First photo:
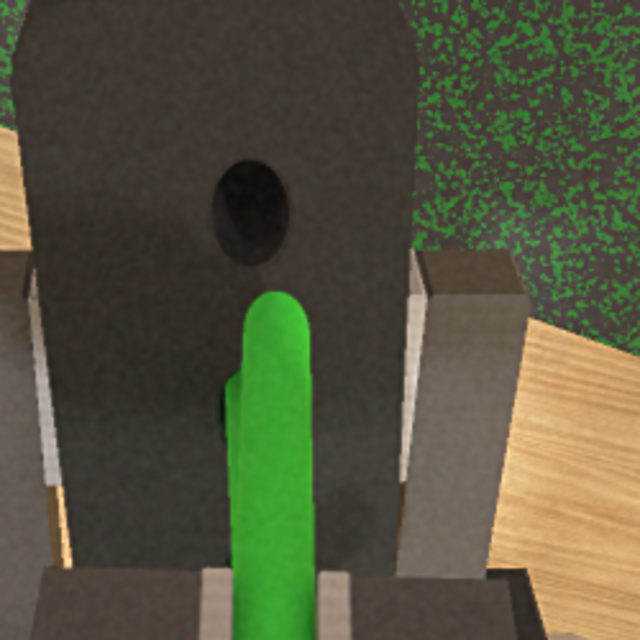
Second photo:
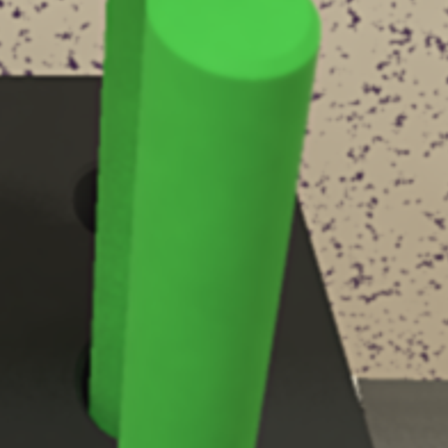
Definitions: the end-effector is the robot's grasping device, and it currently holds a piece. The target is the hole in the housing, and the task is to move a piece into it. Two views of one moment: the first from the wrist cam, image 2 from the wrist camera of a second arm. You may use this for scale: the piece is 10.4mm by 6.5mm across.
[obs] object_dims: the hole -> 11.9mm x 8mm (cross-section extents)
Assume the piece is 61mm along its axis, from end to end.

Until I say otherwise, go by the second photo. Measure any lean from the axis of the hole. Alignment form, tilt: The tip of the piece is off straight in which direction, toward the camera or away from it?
The tip is off straight by 6° away from the camera.
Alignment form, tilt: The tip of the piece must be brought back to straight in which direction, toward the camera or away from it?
The tip must be brought back 6° toward the camera.
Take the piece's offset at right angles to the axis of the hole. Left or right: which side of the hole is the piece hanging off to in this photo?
right
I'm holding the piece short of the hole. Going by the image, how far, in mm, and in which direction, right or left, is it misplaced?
2.9 mm, right
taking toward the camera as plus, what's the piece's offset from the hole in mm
+7.9 mm
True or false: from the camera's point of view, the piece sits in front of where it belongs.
True
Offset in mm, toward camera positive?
7.9 mm
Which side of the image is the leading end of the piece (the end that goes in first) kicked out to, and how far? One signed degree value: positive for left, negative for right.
-3°
